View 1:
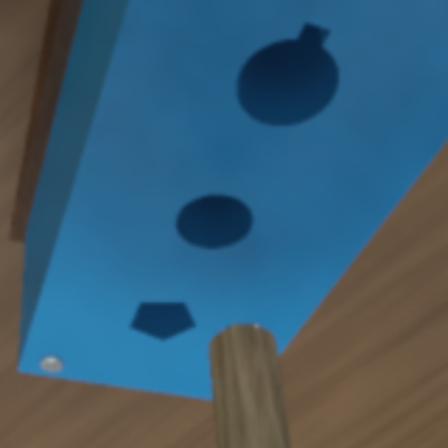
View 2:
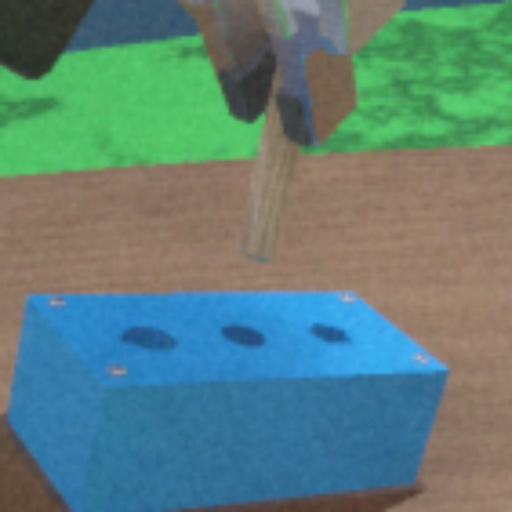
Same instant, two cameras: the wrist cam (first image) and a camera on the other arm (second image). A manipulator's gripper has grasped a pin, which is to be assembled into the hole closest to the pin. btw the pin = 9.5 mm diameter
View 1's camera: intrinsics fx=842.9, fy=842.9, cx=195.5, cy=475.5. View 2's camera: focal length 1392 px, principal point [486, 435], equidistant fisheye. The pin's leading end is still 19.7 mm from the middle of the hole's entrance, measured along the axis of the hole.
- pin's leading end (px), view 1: [241, 337]
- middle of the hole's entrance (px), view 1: [214, 222]
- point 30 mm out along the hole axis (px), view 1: [226, 398]
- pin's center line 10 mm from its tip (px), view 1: [248, 398]
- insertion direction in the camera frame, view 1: [-0.04, -0.90, 0.43]
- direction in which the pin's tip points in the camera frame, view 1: [-0.07, -0.89, 0.46]
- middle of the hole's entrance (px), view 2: [243, 335]
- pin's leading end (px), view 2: [256, 255]
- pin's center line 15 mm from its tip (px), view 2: [269, 195]
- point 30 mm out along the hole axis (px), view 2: [273, 219]
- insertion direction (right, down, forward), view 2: [-0.29, 0.87, 0.41]
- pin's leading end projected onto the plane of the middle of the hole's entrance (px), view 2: [238, 330]
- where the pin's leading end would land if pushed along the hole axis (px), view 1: [232, 227]

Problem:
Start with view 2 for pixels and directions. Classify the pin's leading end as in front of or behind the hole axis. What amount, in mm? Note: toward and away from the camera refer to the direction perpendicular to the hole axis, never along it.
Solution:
behind, 2 mm

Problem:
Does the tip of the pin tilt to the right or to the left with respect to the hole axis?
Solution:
right

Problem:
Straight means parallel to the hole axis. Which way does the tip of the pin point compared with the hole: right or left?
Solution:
Right

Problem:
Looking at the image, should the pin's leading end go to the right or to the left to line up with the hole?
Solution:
right

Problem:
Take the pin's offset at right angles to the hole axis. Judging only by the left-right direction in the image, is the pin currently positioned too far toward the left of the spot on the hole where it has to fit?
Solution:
Yes
